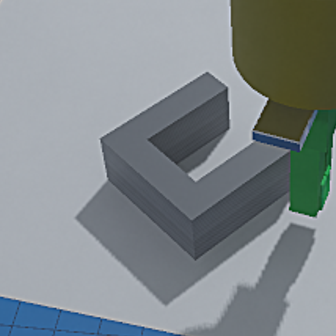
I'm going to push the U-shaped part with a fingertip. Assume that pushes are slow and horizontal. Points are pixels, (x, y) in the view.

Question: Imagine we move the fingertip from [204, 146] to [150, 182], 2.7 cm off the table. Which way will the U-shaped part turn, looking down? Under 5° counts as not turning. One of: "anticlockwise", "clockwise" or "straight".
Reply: straight

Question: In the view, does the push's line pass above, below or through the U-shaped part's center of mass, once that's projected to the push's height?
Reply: Through it

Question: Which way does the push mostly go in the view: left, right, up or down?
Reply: left
